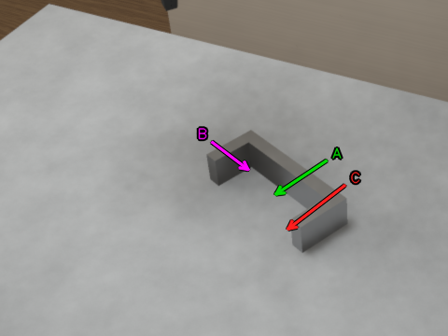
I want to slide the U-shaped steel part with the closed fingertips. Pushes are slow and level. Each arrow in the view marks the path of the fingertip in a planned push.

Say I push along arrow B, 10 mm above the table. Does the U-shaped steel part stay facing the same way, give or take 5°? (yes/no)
yes
